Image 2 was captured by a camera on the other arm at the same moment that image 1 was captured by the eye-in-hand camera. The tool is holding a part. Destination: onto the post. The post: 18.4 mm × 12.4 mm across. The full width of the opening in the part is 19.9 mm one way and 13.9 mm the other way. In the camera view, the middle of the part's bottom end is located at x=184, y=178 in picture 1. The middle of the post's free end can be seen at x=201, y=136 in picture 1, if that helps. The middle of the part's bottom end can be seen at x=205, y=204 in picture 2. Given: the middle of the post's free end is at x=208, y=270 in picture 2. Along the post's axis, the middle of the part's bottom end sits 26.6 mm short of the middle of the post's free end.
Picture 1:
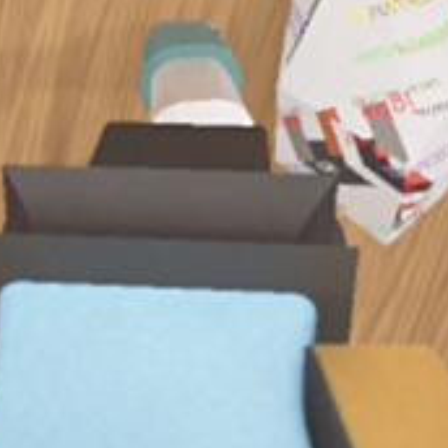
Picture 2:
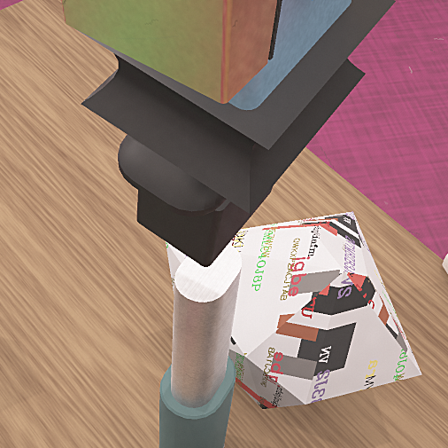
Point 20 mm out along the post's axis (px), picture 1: x=208, y=166
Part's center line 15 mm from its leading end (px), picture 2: x=213, y=160
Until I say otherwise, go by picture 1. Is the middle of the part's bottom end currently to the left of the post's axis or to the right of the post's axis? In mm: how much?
Left, 3.9 mm
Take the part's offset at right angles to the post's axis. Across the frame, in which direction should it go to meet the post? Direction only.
right
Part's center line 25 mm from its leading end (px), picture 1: x=172, y=260
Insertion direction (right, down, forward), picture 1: [0.01, -0.31, 0.95]
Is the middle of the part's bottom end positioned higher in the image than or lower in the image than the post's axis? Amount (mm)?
Lower, 0.1 mm
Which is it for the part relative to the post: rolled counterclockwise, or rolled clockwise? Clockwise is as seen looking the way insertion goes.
Clockwise
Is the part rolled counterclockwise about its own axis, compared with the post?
No
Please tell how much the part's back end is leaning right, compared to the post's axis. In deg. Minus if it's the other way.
-5
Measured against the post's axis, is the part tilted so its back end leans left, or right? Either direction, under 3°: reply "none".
Left
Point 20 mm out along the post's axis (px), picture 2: x=213, y=213
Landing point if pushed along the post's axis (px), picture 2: x=199, y=281
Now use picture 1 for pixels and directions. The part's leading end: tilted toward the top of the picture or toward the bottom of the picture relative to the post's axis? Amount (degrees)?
Up, 7°
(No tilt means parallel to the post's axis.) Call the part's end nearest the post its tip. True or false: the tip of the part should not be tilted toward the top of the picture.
True
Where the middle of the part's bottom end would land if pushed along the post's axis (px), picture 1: x=179, y=136
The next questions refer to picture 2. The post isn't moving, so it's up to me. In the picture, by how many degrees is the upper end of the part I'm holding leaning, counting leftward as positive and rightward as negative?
-4°
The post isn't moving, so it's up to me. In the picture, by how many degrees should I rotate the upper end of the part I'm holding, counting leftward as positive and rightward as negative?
4°
